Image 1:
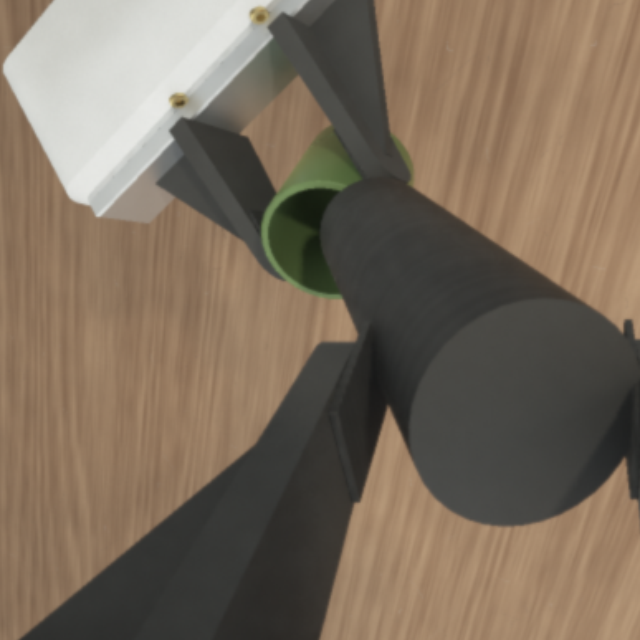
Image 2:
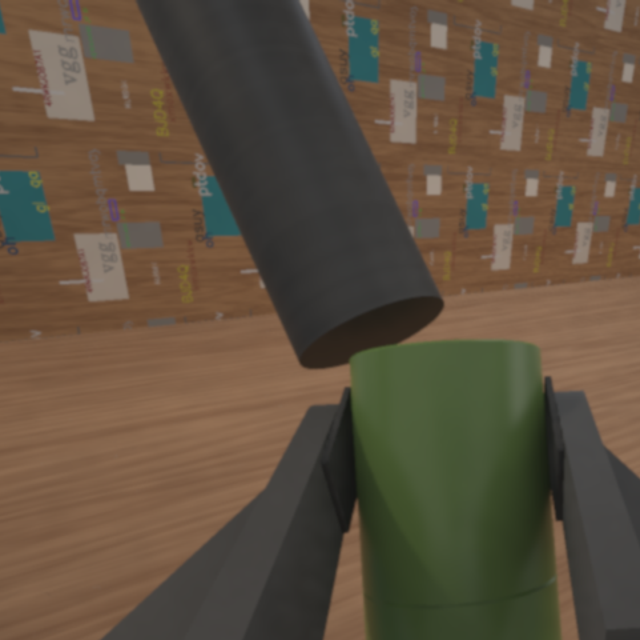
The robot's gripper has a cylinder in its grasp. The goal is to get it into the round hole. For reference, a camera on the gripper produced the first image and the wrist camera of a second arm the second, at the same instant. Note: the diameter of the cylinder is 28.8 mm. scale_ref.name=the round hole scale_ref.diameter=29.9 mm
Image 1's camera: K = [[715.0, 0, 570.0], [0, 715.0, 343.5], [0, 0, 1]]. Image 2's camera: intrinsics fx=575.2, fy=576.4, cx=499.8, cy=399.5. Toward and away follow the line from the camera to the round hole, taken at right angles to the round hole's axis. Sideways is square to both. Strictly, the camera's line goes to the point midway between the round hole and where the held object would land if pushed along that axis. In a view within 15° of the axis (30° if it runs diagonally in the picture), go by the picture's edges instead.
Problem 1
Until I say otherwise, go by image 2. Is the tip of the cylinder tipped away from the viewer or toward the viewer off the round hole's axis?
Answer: Toward

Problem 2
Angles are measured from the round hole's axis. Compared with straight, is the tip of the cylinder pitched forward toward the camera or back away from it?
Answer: The tip is pitched forward toward the camera.

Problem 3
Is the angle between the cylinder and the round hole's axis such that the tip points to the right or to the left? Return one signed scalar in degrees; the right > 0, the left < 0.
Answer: 21

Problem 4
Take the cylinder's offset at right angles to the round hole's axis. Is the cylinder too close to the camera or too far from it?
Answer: Too far
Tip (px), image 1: (381, 236)
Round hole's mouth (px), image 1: (329, 243)
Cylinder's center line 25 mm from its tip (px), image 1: (400, 258)
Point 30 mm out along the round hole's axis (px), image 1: (302, 302)
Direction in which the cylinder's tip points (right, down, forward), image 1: [-0.39, -0.32, 0.86]
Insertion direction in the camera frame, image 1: [-0.09, -0.55, 0.83]
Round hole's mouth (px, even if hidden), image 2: (446, 354)
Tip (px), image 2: (374, 334)
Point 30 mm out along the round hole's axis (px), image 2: (435, 187)
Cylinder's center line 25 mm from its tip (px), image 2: (319, 217)
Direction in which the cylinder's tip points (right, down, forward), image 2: [0.43, 0.90, -0.08]
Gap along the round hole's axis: 5.5 mm
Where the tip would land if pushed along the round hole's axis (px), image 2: (376, 363)
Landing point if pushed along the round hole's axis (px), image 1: (384, 227)

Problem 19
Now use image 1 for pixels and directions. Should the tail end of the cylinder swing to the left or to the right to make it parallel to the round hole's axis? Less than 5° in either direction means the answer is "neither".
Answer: Left
